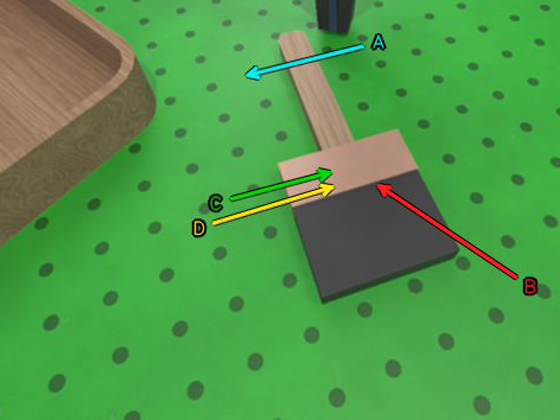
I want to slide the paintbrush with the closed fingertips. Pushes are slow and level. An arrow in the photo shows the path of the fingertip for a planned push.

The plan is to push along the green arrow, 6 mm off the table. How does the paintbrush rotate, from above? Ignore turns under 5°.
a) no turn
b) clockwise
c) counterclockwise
a
